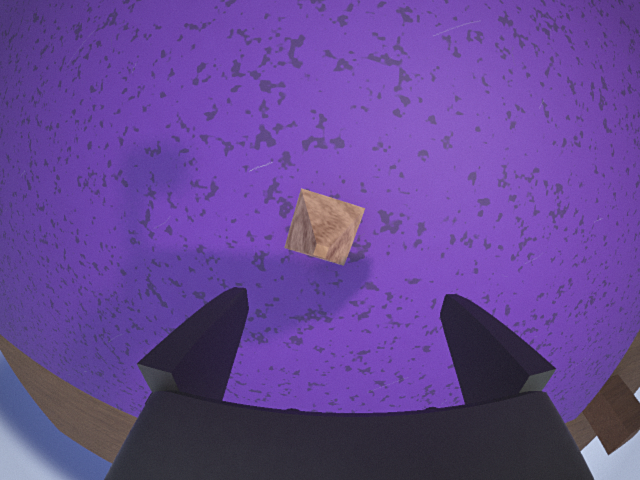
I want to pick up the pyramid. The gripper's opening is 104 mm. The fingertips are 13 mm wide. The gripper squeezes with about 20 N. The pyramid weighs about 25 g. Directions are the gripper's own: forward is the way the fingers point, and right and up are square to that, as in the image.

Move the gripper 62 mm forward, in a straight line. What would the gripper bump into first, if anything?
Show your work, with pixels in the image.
Path of the gripper's tip: (347, 304) to (343, 255)
Height above the table: 81 mm to 19 mm
Nothing is in the way.
Answer: Nothing

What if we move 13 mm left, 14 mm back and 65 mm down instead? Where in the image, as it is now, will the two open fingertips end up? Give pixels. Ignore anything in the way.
(235, 392) and (400, 401)

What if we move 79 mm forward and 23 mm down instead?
(277, 268) and (404, 273)
